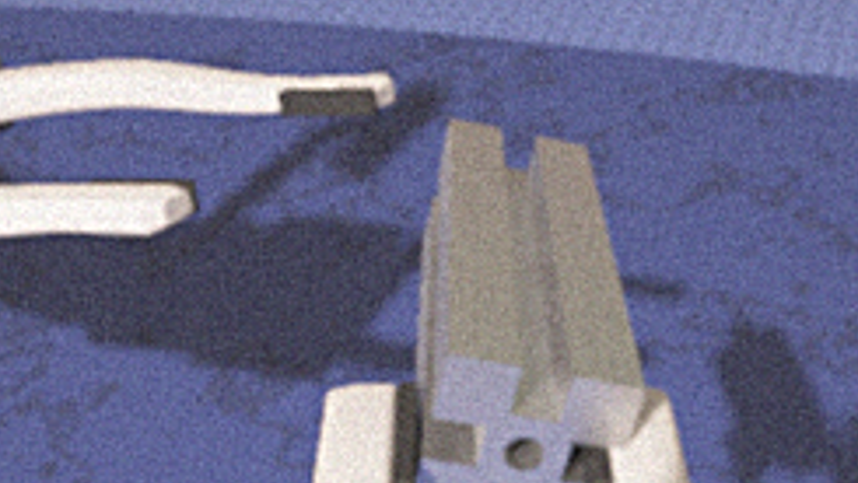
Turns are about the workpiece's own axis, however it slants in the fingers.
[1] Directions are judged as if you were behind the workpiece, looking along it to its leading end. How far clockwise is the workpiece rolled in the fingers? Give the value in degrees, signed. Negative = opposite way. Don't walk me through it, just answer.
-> +12

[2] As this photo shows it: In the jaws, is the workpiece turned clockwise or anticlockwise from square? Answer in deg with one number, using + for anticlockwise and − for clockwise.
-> -12

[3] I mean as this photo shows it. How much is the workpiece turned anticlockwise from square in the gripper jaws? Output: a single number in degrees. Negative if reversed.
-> -12
